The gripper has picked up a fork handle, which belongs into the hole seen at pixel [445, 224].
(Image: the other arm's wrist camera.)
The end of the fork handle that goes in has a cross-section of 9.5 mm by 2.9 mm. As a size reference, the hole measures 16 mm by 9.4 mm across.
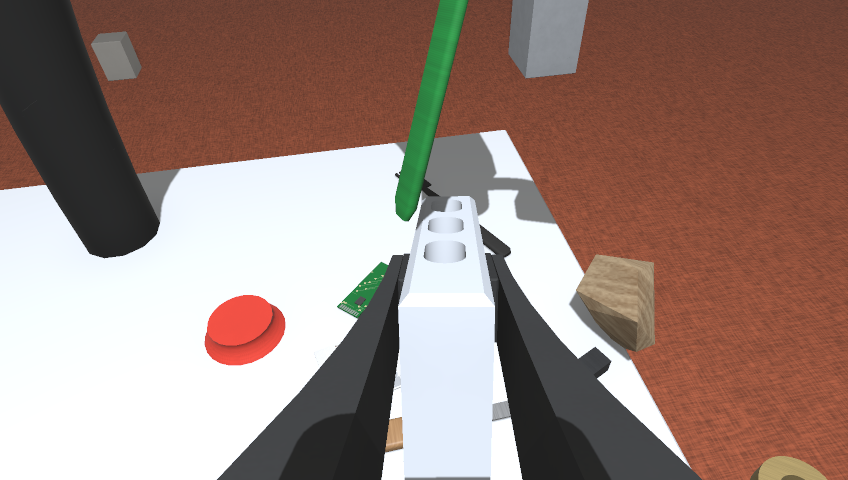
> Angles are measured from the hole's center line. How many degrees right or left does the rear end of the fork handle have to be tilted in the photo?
15° left.
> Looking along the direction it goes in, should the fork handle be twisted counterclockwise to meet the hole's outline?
No.
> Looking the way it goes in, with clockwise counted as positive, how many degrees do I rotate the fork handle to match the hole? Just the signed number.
+31
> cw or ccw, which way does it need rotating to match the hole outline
cw
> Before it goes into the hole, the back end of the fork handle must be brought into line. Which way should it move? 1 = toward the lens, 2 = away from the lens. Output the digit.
2
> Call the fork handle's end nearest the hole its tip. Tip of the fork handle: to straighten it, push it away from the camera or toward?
Toward
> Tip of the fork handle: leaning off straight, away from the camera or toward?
Away
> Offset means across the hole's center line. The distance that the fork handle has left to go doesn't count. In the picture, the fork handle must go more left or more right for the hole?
More right
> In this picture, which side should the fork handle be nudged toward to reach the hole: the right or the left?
It should be nudged toward the right.
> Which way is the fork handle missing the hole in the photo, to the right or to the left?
It's missing it to the left.
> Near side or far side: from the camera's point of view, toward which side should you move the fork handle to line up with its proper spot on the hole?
Far side
